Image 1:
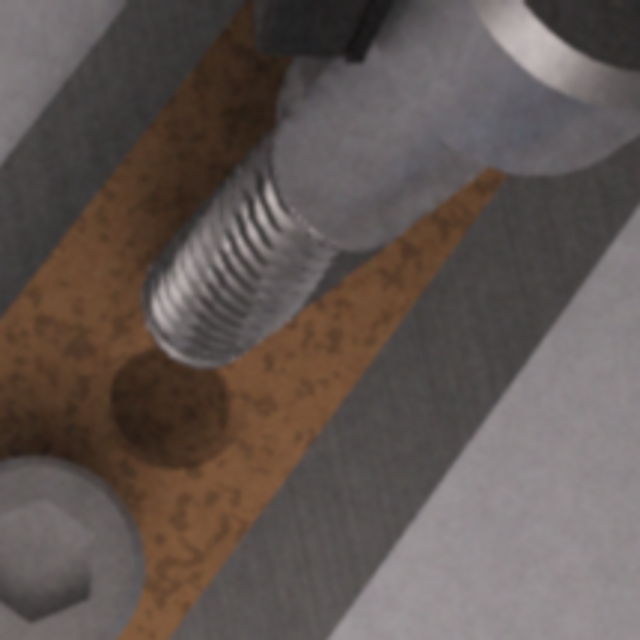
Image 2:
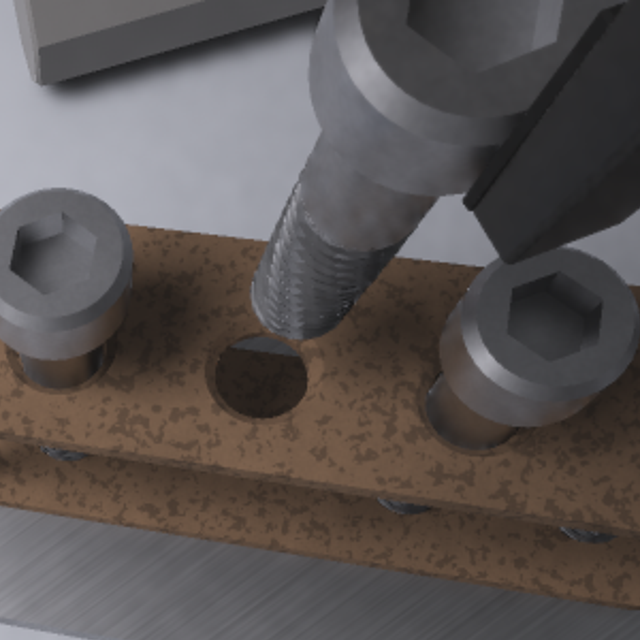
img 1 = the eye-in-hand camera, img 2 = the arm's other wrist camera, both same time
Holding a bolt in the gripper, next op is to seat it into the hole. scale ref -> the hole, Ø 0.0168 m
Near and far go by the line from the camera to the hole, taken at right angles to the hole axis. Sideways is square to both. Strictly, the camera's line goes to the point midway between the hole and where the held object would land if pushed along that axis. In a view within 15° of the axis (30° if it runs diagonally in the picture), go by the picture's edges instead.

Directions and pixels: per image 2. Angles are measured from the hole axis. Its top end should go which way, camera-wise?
Away from the camera.

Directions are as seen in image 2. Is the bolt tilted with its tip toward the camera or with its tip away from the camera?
It's tilted 9° with its tip away from the camera.

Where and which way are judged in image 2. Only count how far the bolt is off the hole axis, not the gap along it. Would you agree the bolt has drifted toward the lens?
No

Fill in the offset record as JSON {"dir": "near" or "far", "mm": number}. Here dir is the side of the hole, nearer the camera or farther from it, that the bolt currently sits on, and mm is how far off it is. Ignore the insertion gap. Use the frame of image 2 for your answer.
{"dir": "far", "mm": 3.3}

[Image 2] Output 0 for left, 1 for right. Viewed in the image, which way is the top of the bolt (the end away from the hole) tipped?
1

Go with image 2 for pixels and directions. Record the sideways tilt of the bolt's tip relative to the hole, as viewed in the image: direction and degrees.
Left, 5°

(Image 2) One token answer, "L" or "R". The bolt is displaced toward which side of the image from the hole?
R

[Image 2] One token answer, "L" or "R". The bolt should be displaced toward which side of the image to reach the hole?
L
